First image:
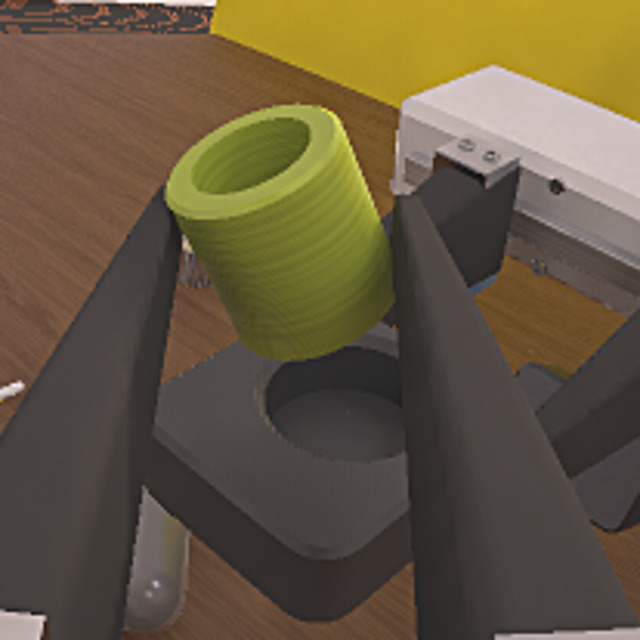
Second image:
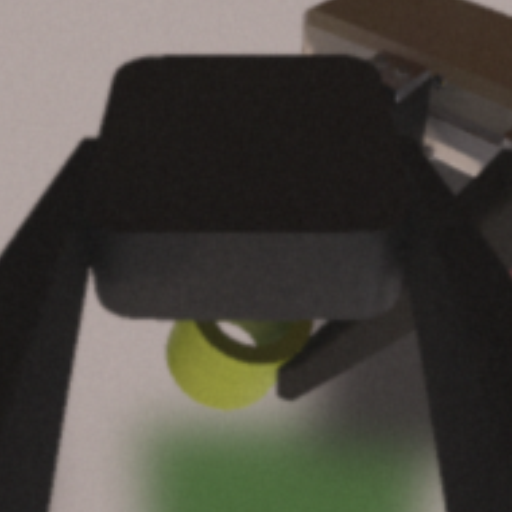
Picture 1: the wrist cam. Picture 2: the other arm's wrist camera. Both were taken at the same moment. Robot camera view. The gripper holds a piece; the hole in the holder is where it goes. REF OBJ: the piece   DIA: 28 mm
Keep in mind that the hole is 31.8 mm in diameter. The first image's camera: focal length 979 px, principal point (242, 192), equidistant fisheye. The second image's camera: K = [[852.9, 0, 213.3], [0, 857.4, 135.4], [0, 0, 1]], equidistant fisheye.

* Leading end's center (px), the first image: (317, 298)
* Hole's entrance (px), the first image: (350, 392)
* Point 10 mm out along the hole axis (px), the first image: (354, 351)
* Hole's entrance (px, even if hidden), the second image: (250, 239)
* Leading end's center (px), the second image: (253, 304)
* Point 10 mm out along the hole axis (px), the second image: (250, 279)
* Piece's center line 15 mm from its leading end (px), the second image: (235, 333)
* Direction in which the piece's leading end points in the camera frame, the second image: [0.23, -0.61, -0.76]
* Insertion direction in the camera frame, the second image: [-0.03, -0.83, -0.56]
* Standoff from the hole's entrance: 28.4 mm
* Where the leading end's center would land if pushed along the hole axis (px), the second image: (253, 199)
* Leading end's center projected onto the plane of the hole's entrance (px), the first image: (308, 424)
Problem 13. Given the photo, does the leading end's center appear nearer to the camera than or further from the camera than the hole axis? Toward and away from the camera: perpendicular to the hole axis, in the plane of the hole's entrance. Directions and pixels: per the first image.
Nearer
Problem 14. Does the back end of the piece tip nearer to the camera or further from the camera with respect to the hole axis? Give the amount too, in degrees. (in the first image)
3 deg nearer
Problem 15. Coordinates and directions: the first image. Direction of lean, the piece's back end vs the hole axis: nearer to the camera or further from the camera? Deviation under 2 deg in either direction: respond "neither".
Nearer
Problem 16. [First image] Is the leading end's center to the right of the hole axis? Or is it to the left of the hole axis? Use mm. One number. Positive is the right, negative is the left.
-7.0
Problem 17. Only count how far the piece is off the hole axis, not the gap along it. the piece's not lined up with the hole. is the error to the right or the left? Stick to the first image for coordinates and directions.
to the left
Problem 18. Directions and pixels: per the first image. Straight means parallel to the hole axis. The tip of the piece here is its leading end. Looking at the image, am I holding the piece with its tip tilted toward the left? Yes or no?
No
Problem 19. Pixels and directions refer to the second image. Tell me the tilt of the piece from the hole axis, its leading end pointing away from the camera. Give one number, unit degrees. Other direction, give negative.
-17
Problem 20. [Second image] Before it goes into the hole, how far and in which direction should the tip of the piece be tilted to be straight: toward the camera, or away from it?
17° away from the camera
